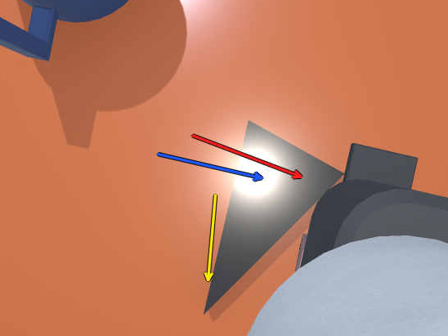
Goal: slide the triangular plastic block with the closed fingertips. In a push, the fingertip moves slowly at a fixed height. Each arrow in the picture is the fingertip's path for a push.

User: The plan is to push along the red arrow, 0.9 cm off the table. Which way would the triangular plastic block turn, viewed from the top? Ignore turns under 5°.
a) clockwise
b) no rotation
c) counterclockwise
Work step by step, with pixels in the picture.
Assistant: The push goes from [193, 135] to [300, 176].
In the picture, it goes mostly right.
The center of mass is at [265, 201].
The push's line passes above the center of mass.
Pushing right, above the center of mass, turns it clockwise.
Answer: a
